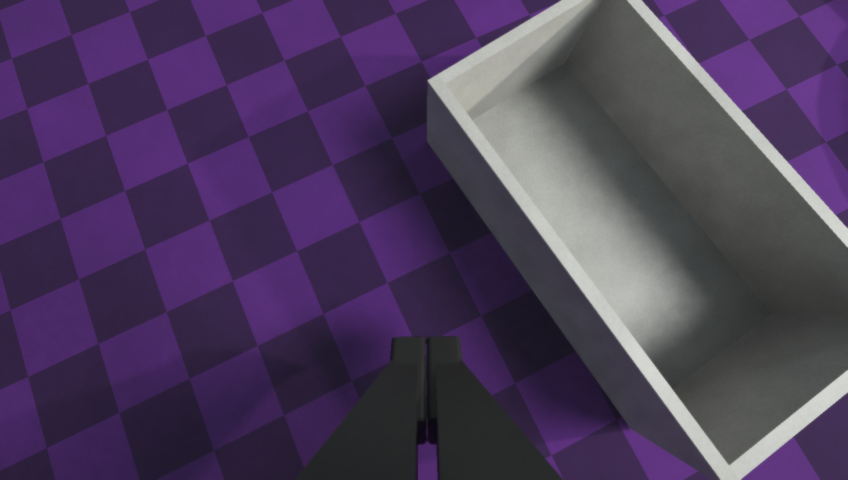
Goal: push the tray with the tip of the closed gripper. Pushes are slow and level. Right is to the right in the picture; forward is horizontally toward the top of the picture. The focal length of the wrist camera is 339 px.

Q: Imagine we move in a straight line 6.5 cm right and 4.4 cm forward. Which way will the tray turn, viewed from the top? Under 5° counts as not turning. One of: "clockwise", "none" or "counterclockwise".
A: none
